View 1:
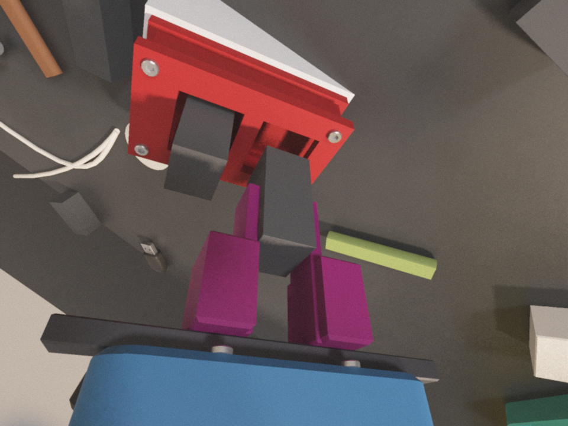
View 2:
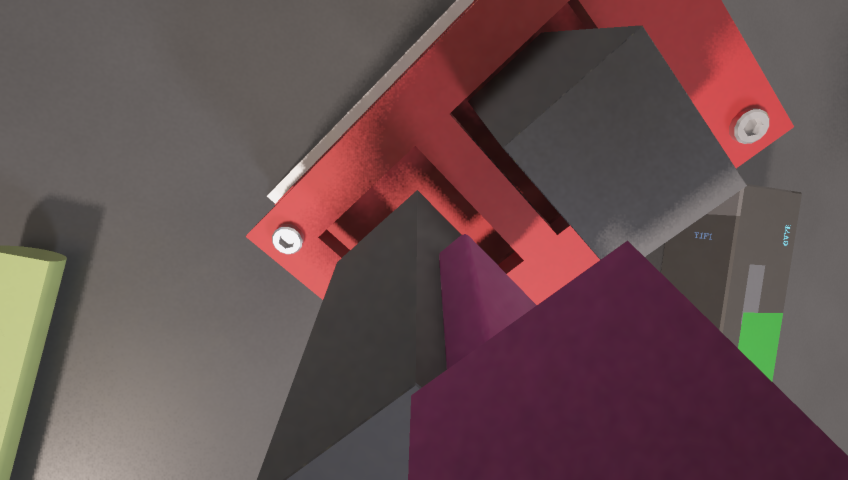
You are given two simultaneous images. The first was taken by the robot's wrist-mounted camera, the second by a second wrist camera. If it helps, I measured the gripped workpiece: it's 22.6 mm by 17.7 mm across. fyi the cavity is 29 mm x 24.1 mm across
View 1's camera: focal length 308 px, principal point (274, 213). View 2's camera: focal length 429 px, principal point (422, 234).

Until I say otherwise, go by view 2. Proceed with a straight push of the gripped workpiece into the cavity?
Yes. It's lined up and straight, so slide it straight in.
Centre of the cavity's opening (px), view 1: (277, 157)
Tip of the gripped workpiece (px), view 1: (276, 172)
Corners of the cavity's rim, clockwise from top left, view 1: (263, 121), (319, 141), (288, 186), (239, 171)
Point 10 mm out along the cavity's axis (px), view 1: (277, 174)
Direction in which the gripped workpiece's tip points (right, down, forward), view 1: [0.01, -0.79, 0.61]
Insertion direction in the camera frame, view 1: [0.01, -0.80, 0.60]
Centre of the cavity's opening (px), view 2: (422, 249)
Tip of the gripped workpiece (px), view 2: (425, 273)
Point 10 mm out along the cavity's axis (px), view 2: (422, 276)
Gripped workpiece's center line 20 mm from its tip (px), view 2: (428, 356)
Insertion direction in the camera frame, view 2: [0.00, -0.41, 0.91]
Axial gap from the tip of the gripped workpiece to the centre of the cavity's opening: 9.2 mm
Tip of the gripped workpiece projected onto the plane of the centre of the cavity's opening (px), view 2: (425, 248)
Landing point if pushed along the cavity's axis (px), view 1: (276, 156)
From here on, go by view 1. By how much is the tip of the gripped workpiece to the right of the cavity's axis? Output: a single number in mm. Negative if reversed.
-0.3
